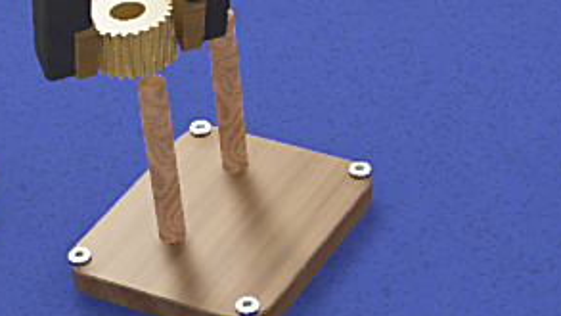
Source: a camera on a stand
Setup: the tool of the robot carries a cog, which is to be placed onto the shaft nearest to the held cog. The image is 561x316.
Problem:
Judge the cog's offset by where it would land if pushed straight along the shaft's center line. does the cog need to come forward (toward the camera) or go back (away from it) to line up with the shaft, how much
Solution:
forward, 2.5 mm

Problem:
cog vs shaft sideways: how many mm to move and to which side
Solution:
3.3 mm, right

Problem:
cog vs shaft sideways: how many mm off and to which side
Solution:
3.3 mm, left
